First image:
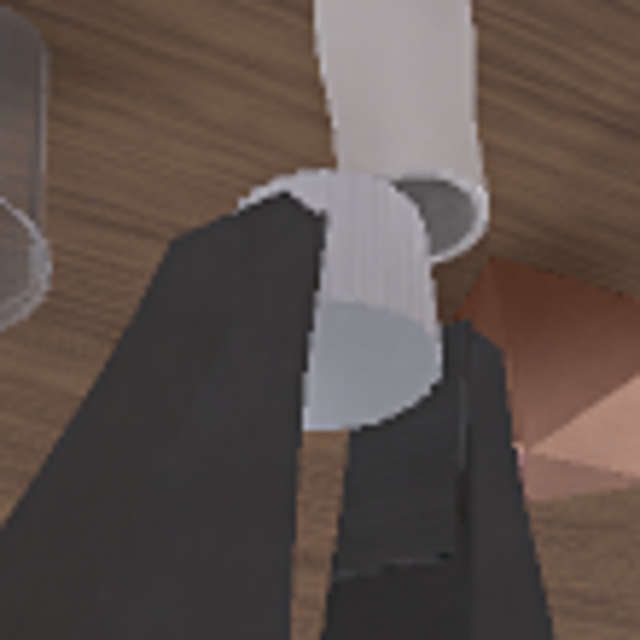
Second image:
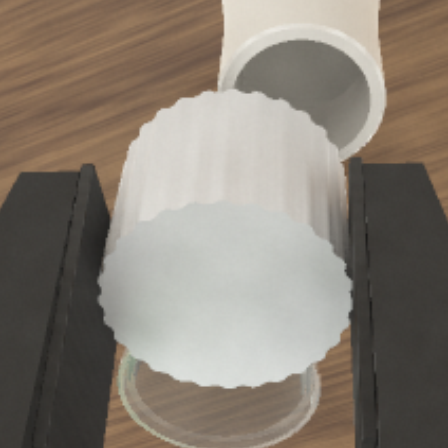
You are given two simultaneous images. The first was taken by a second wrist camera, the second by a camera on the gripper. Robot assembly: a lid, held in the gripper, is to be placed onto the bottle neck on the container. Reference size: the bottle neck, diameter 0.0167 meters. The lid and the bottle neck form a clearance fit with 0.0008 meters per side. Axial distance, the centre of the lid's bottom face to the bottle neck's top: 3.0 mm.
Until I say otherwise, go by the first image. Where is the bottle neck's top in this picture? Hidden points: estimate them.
(415,219)

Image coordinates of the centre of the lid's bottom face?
(323,241)

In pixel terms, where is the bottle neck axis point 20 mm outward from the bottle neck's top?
(433,365)

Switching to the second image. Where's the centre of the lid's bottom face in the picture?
(235,186)

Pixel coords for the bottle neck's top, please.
(301,102)

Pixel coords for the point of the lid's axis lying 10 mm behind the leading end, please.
(230,250)

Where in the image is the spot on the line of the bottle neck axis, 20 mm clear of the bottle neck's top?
(301,232)

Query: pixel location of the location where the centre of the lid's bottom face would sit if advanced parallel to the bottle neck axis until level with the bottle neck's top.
(236,168)

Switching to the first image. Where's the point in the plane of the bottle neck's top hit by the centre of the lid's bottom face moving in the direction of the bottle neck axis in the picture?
(322,221)

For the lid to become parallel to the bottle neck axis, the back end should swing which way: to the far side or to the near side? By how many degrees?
Near side, 0.4°

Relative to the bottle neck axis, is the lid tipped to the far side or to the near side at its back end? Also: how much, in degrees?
Far side, 0.4°

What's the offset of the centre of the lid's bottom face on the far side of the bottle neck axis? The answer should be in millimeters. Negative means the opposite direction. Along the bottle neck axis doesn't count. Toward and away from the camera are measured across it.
-1.0

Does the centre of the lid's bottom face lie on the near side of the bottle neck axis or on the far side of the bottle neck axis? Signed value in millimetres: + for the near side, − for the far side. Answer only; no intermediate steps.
1.0
